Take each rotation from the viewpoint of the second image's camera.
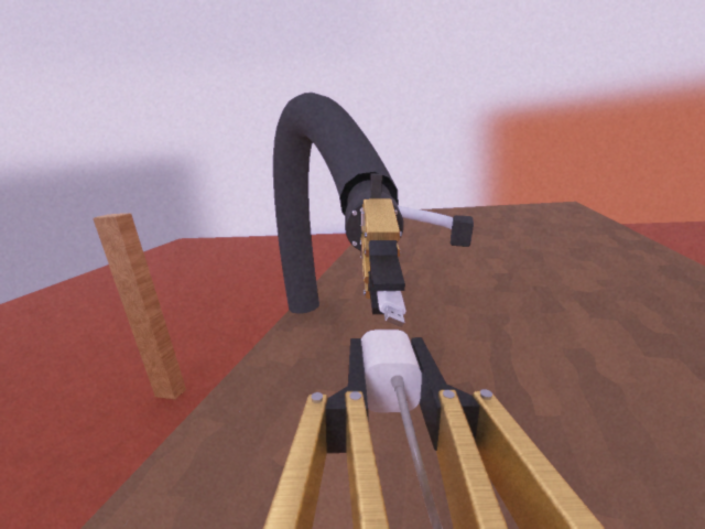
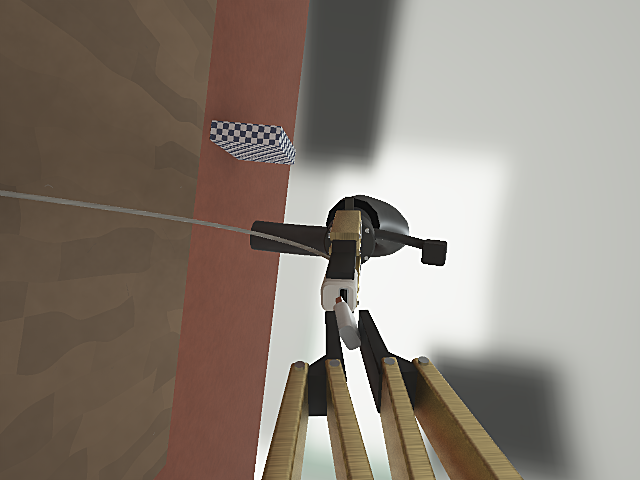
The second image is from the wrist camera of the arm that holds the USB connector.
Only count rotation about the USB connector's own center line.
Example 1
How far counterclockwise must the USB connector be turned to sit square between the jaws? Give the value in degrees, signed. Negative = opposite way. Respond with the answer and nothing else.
-27.6

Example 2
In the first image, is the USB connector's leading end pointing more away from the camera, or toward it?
toward
